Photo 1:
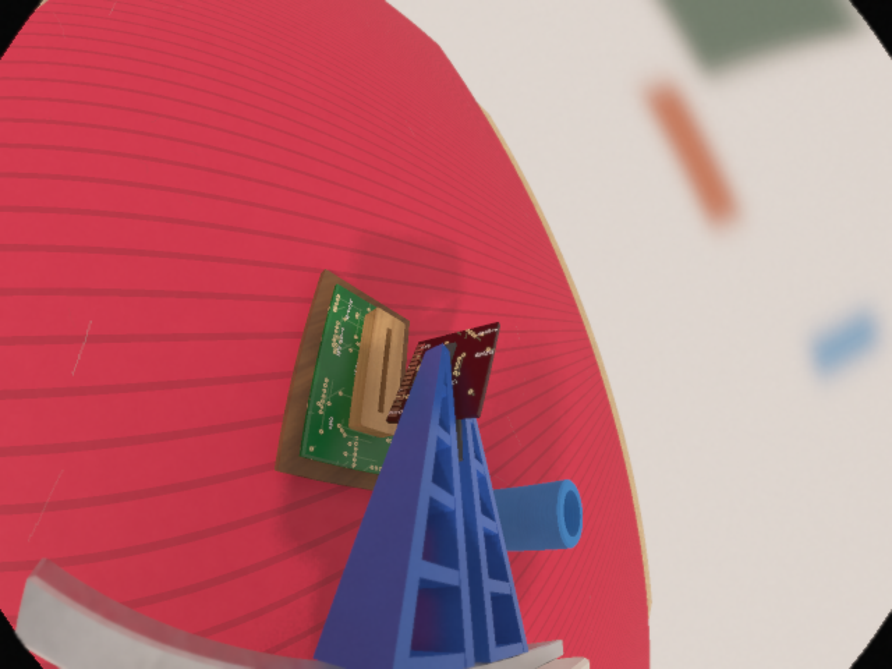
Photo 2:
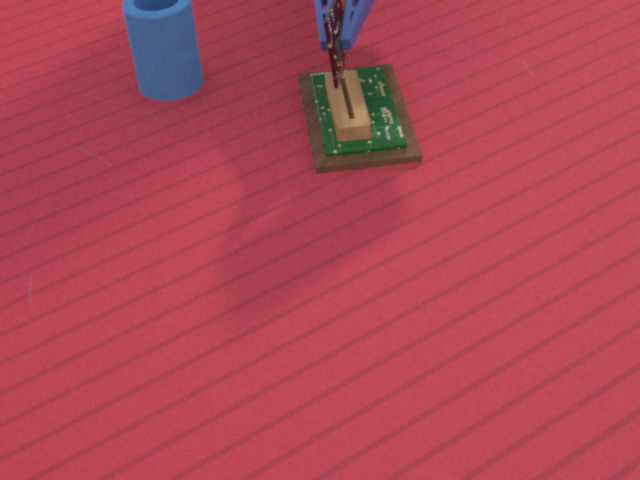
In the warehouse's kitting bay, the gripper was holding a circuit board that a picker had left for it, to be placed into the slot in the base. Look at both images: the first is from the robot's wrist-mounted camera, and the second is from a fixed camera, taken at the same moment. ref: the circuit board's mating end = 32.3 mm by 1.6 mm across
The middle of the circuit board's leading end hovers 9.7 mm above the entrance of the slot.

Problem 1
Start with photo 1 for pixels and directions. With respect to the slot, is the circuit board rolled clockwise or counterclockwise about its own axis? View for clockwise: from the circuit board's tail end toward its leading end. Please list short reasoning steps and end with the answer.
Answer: Across its leading end, its midline runs from [386, 422] to [419, 343]
Matched to the slot, that would run from [397, 428] to [411, 336]
So it's rolled about 17° clockwise
=> clockwise
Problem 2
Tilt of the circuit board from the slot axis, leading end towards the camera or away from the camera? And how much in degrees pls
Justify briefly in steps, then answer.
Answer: Leading end at [404, 379]
30 mm back along its center line: [486, 365]
If it were straight, that would be at [480, 350]
The difference has a component of 0.5 px away from the camera
At about 1.79 px/mm, that's 0.5 / 1.79 = 0.3 mm
Its tail end leans asin(0.3 / 30) = 1° that way, so its leading end points towards the camera
=> towards, 1°
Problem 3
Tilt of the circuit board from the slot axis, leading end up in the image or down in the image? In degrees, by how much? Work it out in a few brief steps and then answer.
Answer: Leading end at [404, 379]
30 mm back along its center line: [486, 365]
If it were straight, that would be at [480, 350]
The difference has a component of 16.1 px down in the image
At about 3.69 px/mm, that's 16.1 / 3.69 = 4.4 mm
Its tail end leans asin(4.4 / 30) = 8° that way, so its leading end points up in the image
=> up, 8°
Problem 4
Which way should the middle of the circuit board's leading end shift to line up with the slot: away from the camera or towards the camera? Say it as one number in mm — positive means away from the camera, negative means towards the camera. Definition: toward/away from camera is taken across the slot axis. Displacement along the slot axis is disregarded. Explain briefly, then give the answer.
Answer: Photo 1: leading end at [404, 379], slot at [385, 368]
Photo 2: leading end at [342, 71], slot at [347, 98]
Let g be the gap along the axis, d the offset away from photo 1's camera, and s the offset downward in photo 1
s ≈ 6.1 mm
In photo 1 it looks 4.1 mm out along the axis: 0.7 g + 0.71 d - 0.03 s = 4.1
In photo 2 it looks 11.9 mm out along the axis: 0.83 g - 0.38 d + 0.4 s = 11.9
Solving: g = 9.8 mm, d = -3.6 mm
=> 3.6
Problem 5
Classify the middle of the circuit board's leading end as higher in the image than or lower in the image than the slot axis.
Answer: lower
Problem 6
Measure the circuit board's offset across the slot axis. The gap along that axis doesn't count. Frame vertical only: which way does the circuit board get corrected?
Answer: Toward the top
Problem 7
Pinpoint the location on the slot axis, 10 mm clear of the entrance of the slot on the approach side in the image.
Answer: [404, 359]
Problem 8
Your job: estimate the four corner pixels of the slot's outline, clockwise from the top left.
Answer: [387, 327], [391, 330], [383, 413], [377, 411]
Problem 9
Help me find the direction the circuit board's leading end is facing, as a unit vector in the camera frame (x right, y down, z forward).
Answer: [-0.81, 0.21, 0.54]
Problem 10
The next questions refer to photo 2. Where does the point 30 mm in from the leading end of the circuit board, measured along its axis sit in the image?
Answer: [332, 9]
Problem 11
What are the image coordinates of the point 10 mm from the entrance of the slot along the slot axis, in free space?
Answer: [346, 79]
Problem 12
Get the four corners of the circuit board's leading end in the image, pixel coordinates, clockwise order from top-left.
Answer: [346, 55], [349, 55], [338, 88], [334, 89]
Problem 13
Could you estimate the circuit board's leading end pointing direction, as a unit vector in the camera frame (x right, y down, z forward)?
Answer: [0.16, 0.80, 0.57]
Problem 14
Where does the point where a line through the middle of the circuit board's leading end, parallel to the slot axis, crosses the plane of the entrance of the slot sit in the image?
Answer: [343, 89]
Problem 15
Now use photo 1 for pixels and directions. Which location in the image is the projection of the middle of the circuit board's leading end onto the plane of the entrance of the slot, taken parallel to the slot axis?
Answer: [385, 387]
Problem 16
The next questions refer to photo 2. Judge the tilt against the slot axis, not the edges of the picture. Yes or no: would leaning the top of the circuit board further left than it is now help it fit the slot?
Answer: no
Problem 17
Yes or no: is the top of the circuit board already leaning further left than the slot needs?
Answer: yes
